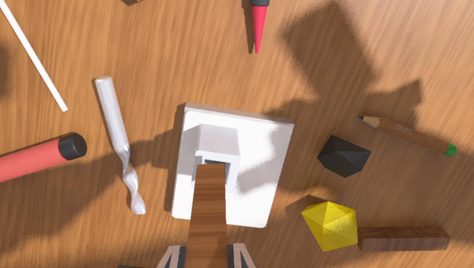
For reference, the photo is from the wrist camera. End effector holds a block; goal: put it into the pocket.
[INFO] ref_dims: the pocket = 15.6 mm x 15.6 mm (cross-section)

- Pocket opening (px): (215, 172)
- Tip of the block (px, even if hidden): (211, 175)
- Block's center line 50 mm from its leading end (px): (208, 240)
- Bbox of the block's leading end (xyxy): [198, 164, 223, 185]
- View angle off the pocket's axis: 31°
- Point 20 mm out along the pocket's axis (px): (214, 191)
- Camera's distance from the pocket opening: 20.6 cm
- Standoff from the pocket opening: 19.4 mm
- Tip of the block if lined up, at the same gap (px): (214, 190)
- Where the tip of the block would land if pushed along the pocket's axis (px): (212, 157)
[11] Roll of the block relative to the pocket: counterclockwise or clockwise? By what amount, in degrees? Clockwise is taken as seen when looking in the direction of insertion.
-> Counterclockwise, 11°
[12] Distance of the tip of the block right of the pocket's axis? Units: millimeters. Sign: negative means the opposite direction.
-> -2.2
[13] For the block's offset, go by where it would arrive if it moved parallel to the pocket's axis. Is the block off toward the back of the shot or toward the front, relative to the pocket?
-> Toward the front
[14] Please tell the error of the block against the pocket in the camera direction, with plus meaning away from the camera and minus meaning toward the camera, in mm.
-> -10.3 mm
